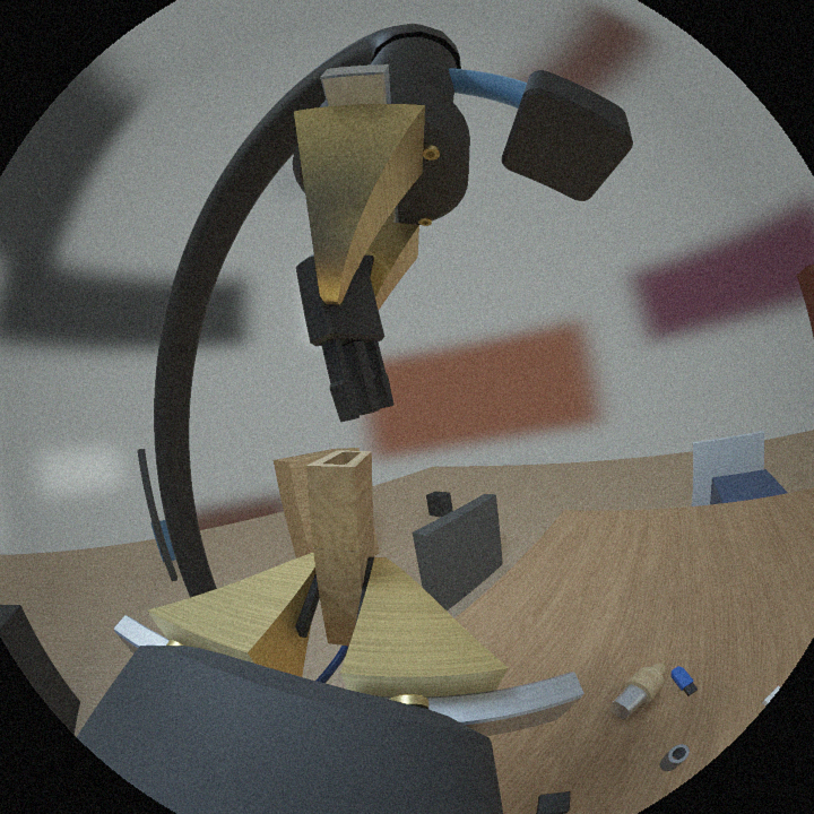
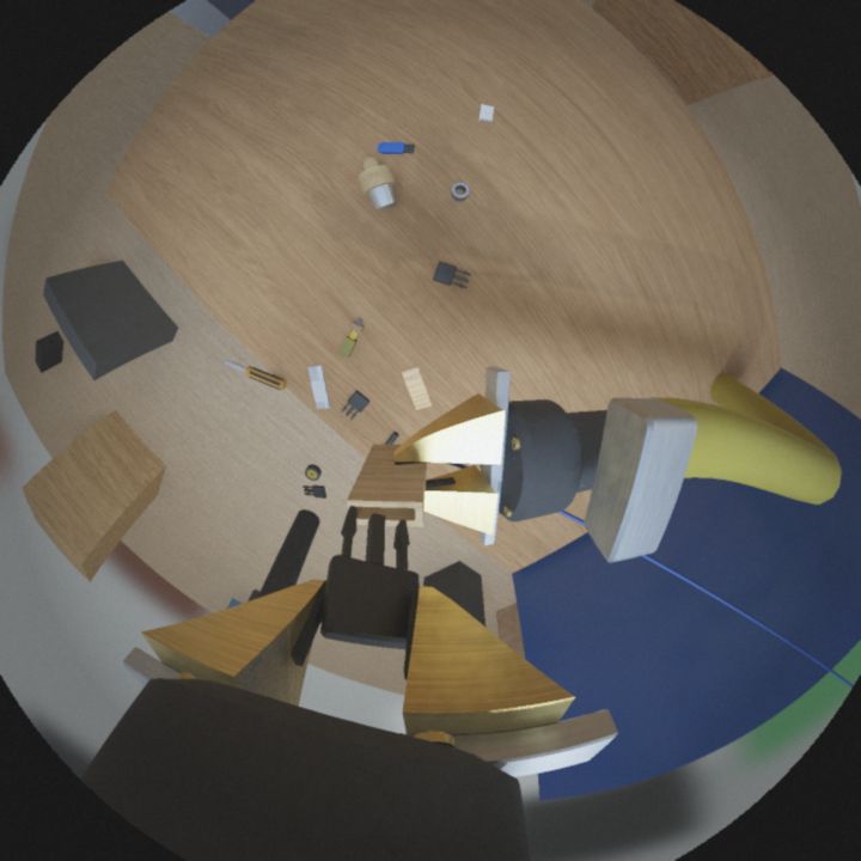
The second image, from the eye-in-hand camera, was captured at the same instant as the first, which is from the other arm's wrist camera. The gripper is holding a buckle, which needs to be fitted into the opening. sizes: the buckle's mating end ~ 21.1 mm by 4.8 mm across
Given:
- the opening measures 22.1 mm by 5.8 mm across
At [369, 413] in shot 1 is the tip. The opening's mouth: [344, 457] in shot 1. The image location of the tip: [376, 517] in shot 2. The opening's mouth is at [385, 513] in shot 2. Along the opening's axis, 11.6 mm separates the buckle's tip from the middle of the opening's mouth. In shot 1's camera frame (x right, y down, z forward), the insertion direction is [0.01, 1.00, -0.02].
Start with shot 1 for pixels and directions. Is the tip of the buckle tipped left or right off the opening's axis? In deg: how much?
Right, 15°

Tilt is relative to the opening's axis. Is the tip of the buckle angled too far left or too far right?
Too far right

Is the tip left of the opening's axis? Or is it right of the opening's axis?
Right

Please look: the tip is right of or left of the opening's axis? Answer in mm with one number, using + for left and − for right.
-6.8

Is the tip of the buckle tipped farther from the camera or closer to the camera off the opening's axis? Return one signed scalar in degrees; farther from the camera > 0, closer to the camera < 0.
3

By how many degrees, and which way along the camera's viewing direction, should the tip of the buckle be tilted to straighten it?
3° toward the camera

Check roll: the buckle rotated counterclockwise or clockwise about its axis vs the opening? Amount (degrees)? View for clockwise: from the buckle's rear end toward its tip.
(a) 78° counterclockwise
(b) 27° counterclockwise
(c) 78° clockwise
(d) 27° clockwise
d

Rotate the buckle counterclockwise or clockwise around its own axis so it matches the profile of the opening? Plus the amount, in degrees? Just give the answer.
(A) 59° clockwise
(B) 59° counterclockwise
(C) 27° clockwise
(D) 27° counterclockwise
D

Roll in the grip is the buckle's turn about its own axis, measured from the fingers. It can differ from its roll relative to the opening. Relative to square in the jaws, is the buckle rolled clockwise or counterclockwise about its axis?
Clockwise
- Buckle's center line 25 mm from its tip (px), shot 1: [346, 321]
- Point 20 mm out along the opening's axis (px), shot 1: [343, 380]
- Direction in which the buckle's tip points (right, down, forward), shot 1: [0.25, 0.97, 0.07]
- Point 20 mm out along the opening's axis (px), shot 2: [375, 551]
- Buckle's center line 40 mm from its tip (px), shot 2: [372, 638]
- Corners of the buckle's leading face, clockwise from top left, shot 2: [350, 504], [406, 520], [401, 528], [346, 513]
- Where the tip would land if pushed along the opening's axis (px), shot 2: [382, 498]
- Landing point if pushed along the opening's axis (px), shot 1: [370, 457]
